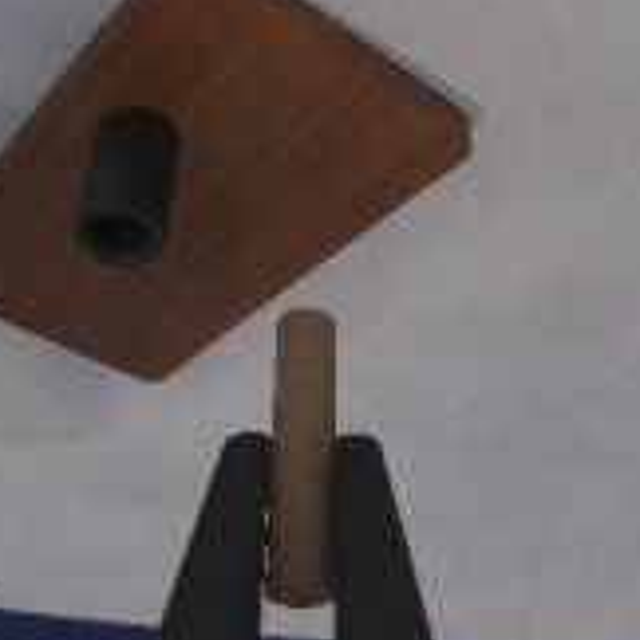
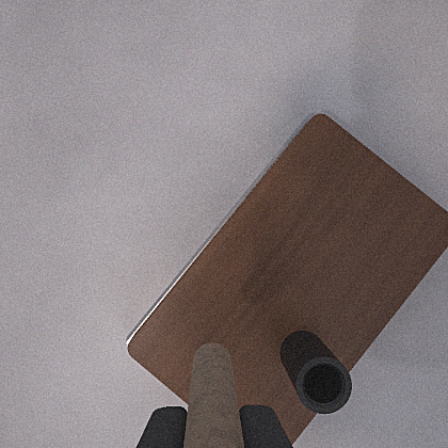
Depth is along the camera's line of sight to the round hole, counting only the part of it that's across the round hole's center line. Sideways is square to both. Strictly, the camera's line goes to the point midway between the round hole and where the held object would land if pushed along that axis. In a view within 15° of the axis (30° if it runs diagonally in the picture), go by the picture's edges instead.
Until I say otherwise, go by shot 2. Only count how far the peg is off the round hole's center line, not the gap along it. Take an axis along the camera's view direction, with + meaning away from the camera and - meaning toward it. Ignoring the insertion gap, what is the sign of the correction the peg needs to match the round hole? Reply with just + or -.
+
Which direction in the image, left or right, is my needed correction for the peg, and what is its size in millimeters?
Right, 24 mm
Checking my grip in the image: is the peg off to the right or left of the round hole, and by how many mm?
Left, 24 mm
